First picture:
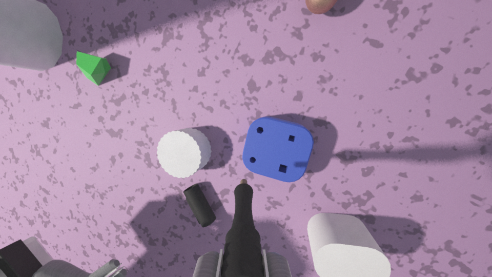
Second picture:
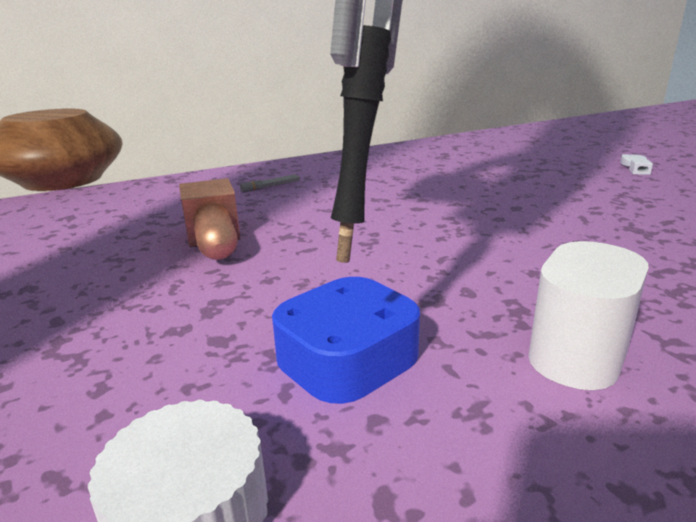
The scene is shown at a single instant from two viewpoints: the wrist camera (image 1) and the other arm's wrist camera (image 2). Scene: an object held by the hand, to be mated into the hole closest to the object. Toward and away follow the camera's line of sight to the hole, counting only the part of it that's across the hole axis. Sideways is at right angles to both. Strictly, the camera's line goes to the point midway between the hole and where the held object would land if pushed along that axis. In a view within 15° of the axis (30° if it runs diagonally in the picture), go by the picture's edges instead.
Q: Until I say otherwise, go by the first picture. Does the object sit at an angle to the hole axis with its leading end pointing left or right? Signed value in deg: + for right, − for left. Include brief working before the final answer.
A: Leading end at (243, 182)
50 mm back along its center line: (242, 256)
If it were straight, that would be at (206, 250)
The difference has a component of 34.2 px right
At about 3.58 px/mm, that's 34.2 / 3.58 = 9.6 mm
Its rear end leans asin(9.6 / 50) = 11° that way, so its leading end points left
So: -11
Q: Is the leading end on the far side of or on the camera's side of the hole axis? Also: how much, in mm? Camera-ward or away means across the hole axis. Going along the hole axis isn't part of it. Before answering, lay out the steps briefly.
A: The first picture: leading end at (243, 182), hole at (252, 160)
The second picture: leading end at (342, 260), hole at (334, 339)
Let g be the gap along the axis, d the offset away from the first picture's camera, and s the offset to the right in the first picture
s ≈ 1.9 mm
In the first picture it looks 12.9 mm out along the axis: 0.32 g + 0.95 d - 0.02 s = 12.9
In the second picture it looks 21.5 mm out along the axis: 0.82 g - 0.52 d + 0.22 s = 21.5
Solving: g = 28.3 mm, d = 4.1 mm
So: far side, 4.1 mm
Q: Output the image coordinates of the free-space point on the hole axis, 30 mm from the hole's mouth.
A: (243, 175)
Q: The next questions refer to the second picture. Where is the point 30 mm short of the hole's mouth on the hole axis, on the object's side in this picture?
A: (330, 250)
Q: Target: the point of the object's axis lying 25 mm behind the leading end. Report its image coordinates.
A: (353, 171)
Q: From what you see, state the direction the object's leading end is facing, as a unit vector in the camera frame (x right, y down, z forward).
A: [-0.12, 0.95, 0.27]
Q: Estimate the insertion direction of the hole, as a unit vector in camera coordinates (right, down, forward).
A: [0.02, 0.91, 0.42]
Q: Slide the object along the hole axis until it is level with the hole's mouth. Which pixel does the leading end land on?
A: (345, 344)
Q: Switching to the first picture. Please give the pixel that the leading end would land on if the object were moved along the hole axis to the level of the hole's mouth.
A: (252, 166)
